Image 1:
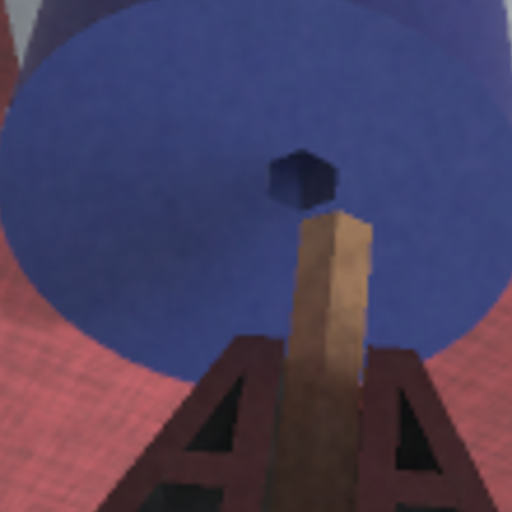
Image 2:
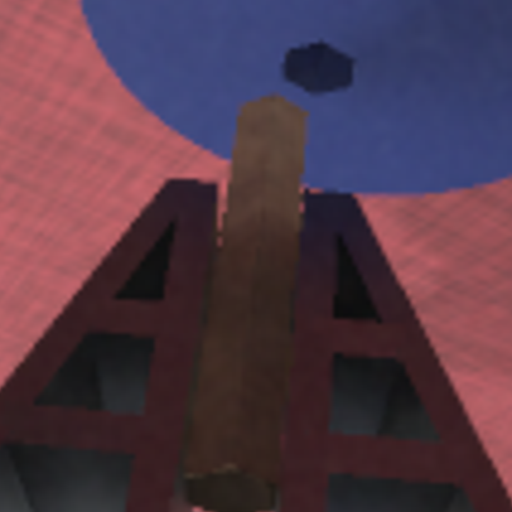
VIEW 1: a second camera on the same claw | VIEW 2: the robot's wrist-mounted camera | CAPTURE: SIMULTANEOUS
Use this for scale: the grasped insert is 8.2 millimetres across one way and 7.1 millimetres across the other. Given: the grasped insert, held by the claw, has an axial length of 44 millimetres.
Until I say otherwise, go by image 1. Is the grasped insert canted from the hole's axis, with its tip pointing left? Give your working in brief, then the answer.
Tip at (336, 233)
20 mm back along its center line: (320, 409)
If it were straight, that would be at (332, 387)
The difference has a component of 10.5 px left
At about 10.77 px/mm, that's 10.5 / 10.77 = 1.0 mm
Its back end leans asin(1.0 / 20) = 3° that way, so its tip points right
Final answer: no

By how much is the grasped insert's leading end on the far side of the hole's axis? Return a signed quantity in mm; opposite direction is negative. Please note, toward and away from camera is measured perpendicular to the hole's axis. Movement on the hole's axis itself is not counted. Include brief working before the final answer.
Image 1: tip at (336, 233), hole at (301, 181)
Image 2: tip at (272, 122), hole at (318, 69)
Let g be the gap along the axis, d the offset away from image 1's camera, and s the offset to the right in image 1
s ≈ 3.9 mm
In image 1 it looks 4.9 mm out along the axis: 0.65 g + 0.76 d - 0.02 s = 4.9
In image 2 it looks 6.0 mm out along the axis: 0.75 g - 0.66 d + 0.02 s = 6.0
Solving: g = 7.8 mm, d = -0.1 mm
Final answer: -0.1

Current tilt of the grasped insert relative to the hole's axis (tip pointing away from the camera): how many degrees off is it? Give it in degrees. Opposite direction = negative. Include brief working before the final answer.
Tip at (336, 233)
20 mm back along its center line: (320, 409)
If it were straight, that would be at (332, 387)
The difference has a component of 25.7 px away from the camera
At about 6.58 px/mm, that's 25.7 / 6.58 = 3.9 mm
Its back end leans asin(3.9 / 20) = 11° that way, so its tip points toward the camera
Final answer: -11
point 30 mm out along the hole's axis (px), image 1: (289, 405)
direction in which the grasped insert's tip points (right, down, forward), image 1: [0.09, -0.91, 0.40]
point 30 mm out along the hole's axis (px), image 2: (282, 311)
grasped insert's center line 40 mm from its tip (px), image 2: (234, 447)
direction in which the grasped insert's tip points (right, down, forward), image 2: [0.09, -0.75, 0.65]
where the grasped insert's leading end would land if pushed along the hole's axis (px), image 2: (282, 65)
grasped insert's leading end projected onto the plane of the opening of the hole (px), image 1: (337, 181)
